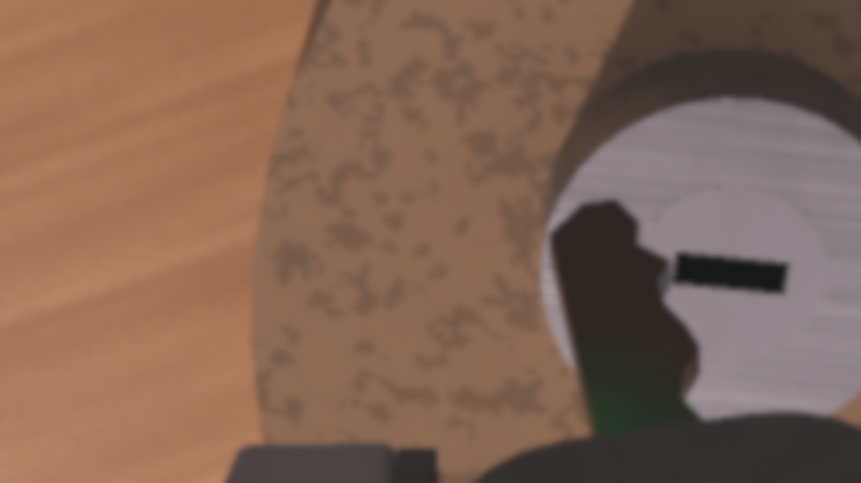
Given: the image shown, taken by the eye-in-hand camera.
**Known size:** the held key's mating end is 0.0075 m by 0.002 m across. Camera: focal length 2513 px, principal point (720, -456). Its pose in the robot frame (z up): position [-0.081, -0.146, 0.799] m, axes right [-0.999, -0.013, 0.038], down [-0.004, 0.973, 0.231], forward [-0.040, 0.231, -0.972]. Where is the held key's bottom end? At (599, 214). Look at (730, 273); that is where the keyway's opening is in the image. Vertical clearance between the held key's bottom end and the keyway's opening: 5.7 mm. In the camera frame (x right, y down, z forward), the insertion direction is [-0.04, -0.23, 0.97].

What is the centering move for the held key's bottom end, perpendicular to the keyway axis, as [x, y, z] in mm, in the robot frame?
[-9.1, 7.6, 0.0]

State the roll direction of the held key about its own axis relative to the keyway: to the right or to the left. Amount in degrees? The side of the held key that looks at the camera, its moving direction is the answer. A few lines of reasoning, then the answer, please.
Across its tip, its midline runs from (582, 216) to (616, 211)
Matched to the keyway, that would run from (582, 213) to (615, 214)
So it's rolled about 9° to the left
=> Left, 9°

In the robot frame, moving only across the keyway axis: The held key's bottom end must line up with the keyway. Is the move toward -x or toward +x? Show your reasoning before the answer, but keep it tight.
Move to the right ≈ 8.8 mm, along [-1.00, -0.04, 0.00]
Move further from the camera ≈ 8.0 mm, along [-0.04, 1.00, 0.00]
x: 8.8 × -1.0 + 8.0 × -0.04 = -9.1 mm
=> -x

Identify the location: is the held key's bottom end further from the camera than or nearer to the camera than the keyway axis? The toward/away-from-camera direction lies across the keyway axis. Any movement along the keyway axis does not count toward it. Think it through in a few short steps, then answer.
Tip at (599, 214), keyway at (730, 273)
Gap along the axis ≈ 5.7 mm
Pushed straight in, it lands at (600, 173)
Its miss has a component of 104.6 px nearer to the camera
Scale that way ≈ 13.11 px/mm
Offset = 104.6 / 13.11 = 8.0 mm
=> Nearer

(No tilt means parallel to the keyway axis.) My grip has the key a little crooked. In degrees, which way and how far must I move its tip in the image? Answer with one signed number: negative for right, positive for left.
-9°

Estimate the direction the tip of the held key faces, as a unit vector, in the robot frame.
[0.16, -0.09, -0.98]

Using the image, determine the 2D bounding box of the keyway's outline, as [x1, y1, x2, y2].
[671, 251, 789, 294]

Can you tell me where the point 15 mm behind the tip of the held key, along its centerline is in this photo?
(636, 351)

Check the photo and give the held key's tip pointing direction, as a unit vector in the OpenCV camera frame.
[-0.19, -0.31, 0.93]

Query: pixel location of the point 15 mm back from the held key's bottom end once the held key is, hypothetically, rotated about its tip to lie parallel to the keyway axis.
(597, 334)
